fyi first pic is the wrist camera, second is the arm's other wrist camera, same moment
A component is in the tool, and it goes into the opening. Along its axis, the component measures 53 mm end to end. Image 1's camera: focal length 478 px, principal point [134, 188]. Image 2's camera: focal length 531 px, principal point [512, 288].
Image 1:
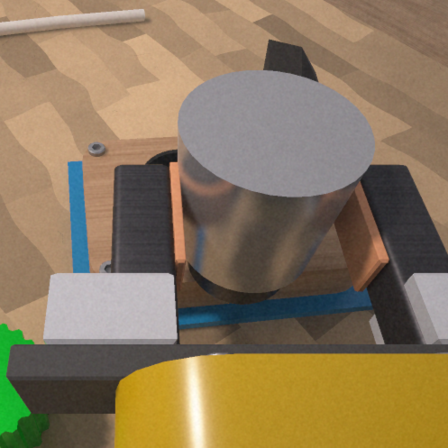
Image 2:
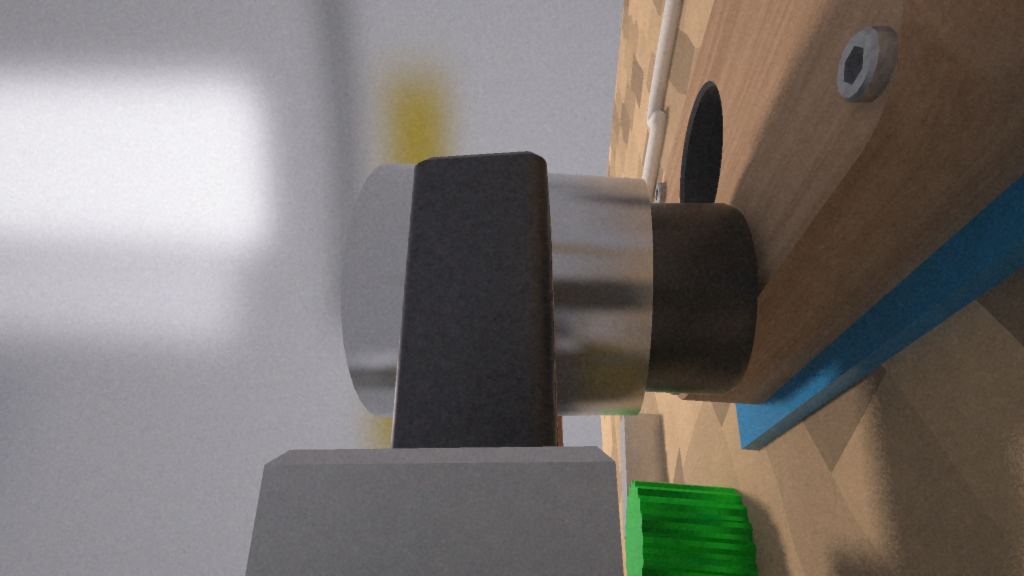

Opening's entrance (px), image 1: [185, 180]
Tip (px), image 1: [235, 262]
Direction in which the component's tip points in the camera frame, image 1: [0.00, 0.67, 0.74]
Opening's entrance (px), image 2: [698, 165]
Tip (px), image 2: [727, 299]
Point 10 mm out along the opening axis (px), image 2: [647, 164]
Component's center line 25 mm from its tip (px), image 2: [564, 294]
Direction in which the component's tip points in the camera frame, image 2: [0.99, 0.03, -0.12]
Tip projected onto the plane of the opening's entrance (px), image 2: [732, 299]
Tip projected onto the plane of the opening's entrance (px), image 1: [235, 263]

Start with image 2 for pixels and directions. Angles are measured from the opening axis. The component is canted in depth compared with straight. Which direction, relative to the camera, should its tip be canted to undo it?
Away from the camera

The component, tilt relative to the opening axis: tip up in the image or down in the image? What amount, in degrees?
1° up

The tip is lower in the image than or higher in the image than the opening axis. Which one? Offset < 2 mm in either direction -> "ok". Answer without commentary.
Lower

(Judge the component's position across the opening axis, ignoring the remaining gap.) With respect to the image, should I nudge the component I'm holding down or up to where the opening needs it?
up

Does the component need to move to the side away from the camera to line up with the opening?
Yes
